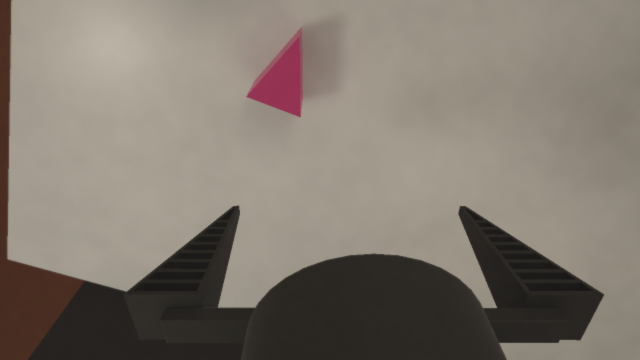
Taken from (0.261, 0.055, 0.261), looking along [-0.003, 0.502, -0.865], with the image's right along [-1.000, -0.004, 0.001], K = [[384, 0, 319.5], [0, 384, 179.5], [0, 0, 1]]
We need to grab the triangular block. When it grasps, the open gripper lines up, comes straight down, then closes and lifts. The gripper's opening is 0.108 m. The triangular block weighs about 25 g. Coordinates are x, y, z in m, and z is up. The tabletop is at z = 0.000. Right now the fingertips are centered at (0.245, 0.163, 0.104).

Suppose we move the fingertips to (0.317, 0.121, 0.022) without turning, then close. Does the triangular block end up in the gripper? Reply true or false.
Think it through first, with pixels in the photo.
Open fingertips: (141, 79) and (314, 79)
Their height above the table: 0.022 m
Way in: clear.
The fingers overlap it by 0.013 m from their tips.
Width at the pads: 0.028 m
Once gripped, the pads press on it about 20° from head-on.
Weight: about 25 g
Center of mass: (284, 77), 0.004 m horizontally from the middle of where it's gripped
The pads can hold that.
Answer: true

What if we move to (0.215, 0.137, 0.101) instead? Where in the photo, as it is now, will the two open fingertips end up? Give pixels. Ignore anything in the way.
(301, 159) and (533, 159)

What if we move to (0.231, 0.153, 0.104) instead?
(267, 192) and (492, 192)

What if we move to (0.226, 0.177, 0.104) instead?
(280, 232) and (492, 232)

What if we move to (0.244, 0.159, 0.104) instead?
(241, 202) and (463, 202)
